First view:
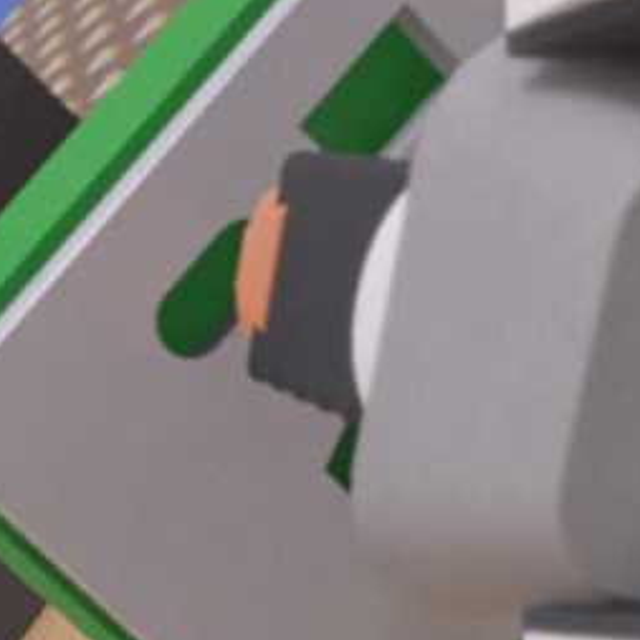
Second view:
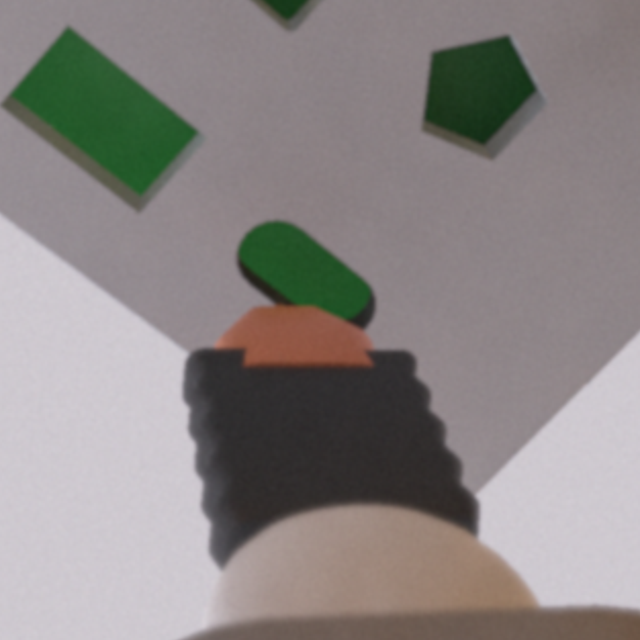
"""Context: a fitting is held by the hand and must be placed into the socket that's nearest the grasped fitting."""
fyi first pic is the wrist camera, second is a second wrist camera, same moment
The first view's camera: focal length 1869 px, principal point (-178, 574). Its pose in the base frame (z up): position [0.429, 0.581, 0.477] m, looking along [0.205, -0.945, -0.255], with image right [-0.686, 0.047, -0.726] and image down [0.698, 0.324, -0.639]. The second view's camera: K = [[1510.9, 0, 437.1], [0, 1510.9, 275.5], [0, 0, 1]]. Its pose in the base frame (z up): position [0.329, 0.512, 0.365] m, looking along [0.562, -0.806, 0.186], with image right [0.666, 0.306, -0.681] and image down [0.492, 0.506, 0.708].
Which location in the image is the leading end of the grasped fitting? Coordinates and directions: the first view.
(259, 260)

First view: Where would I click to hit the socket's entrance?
(218, 289)

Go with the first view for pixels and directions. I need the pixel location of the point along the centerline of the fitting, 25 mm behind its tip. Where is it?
(344, 282)

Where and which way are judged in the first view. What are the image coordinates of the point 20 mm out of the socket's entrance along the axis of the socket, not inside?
(294, 291)

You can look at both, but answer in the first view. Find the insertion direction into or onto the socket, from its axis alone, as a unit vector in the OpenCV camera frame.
[-0.20, -0.16, 0.97]

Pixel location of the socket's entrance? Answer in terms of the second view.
(307, 282)

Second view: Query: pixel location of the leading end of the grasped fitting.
(284, 323)

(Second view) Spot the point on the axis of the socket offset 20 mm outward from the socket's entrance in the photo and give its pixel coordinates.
(320, 355)

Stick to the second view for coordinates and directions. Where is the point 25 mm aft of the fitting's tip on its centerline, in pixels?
(323, 450)

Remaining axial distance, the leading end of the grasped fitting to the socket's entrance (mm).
11.1 mm

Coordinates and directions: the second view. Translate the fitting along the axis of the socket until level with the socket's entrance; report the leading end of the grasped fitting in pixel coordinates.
(278, 284)

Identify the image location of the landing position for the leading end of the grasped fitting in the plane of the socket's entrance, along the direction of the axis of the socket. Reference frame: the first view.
(218, 260)

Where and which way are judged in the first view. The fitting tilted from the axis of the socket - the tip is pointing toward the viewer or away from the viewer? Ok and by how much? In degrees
5 degrees away

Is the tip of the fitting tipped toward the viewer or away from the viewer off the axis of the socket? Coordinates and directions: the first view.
away

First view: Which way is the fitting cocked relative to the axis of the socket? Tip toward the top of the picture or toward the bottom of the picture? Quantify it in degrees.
5 degrees up

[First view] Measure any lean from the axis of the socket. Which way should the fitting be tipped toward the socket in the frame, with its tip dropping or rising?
dropping

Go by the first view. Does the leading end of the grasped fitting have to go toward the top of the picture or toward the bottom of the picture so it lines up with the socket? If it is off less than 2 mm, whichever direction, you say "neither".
down

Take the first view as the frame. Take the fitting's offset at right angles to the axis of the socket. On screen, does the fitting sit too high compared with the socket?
Yes

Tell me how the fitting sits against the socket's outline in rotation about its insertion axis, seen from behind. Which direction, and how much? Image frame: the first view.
Counterclockwise, 36 degrees

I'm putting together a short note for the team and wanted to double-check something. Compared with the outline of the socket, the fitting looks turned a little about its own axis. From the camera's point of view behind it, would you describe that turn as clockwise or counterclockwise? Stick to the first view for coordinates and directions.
Counterclockwise

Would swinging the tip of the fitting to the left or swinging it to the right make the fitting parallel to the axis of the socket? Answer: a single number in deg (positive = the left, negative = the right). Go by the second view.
-5
